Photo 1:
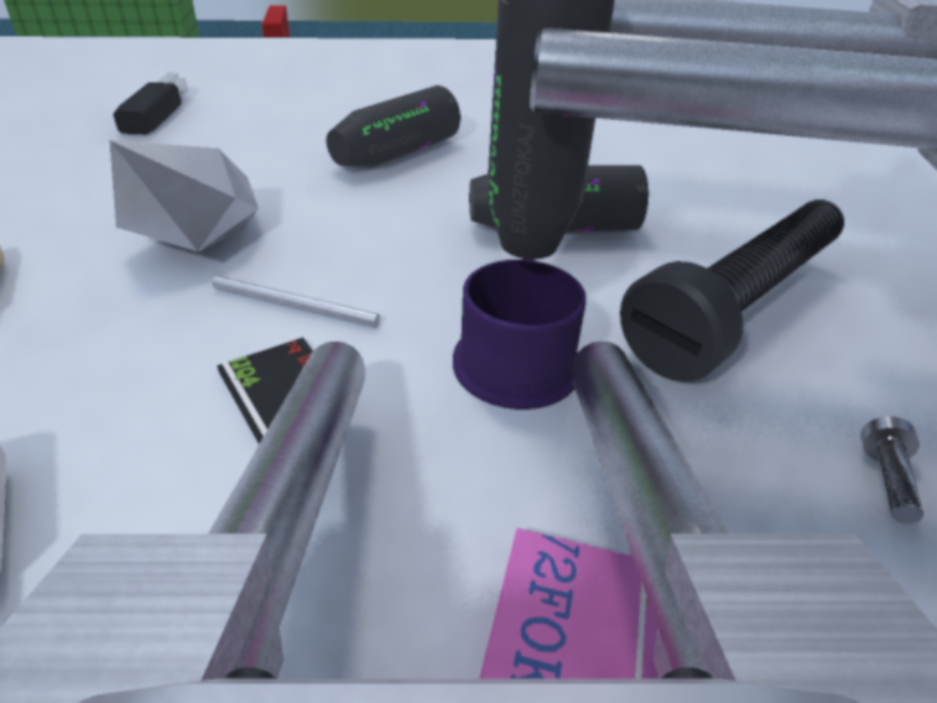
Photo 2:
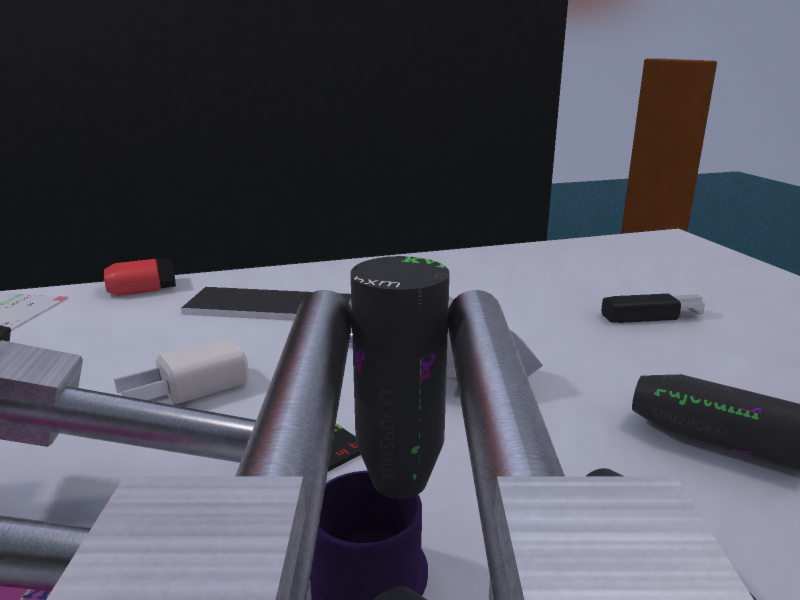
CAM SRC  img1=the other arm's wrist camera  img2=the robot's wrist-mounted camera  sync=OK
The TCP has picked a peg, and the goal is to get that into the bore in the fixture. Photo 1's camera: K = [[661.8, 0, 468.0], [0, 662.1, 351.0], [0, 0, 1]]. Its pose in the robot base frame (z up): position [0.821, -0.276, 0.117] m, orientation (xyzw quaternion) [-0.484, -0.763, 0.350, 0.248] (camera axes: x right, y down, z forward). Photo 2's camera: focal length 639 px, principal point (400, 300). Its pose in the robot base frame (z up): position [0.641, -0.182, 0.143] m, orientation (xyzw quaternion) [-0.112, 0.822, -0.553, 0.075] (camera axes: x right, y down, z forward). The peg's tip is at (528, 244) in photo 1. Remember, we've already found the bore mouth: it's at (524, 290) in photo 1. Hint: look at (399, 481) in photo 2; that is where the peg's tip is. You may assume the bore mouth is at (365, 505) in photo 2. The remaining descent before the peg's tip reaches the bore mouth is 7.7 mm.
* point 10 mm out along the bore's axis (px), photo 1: (528, 256)
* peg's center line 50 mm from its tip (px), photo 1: (552, 33)
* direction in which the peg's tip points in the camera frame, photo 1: [-0.04, 0.77, 0.63]
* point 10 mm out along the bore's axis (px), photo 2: (364, 475)
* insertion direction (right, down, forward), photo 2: [0.00, 0.93, 0.38]
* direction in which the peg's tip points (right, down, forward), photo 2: [0.00, 0.93, 0.38]
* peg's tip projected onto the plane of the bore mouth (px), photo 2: (399, 504)
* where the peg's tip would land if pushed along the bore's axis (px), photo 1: (526, 270)
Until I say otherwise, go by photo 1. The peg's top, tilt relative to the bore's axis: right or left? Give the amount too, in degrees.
0°
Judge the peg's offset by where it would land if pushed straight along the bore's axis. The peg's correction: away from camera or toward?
Toward the camera.
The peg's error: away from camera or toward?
Away from the camera.
